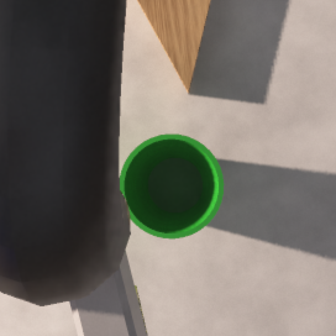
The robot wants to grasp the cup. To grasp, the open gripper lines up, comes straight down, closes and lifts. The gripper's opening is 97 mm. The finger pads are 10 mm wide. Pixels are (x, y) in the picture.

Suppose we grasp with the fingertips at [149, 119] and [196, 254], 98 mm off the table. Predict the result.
It's held firmly, and lifts cleanly.
